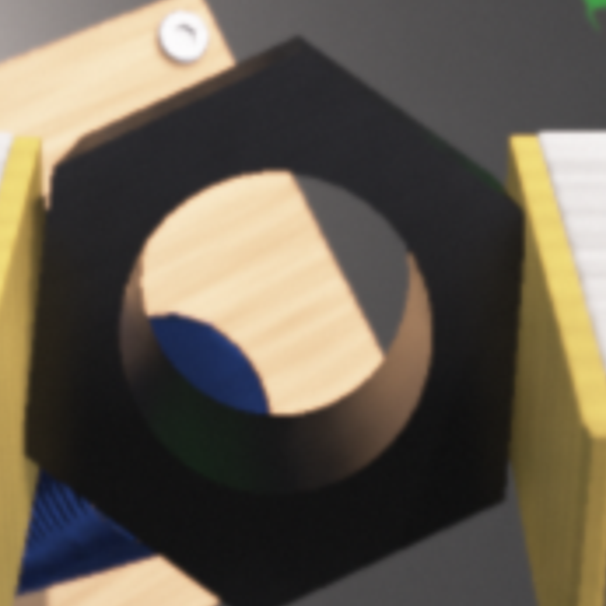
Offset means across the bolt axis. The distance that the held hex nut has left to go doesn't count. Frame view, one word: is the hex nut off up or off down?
up
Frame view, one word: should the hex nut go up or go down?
down
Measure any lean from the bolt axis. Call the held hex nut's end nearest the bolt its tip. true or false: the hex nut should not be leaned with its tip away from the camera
true
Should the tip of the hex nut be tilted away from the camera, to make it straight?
No
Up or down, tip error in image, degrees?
Up 12°
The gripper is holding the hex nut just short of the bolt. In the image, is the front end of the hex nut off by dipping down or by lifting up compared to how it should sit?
up
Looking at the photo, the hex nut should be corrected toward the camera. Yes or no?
Yes
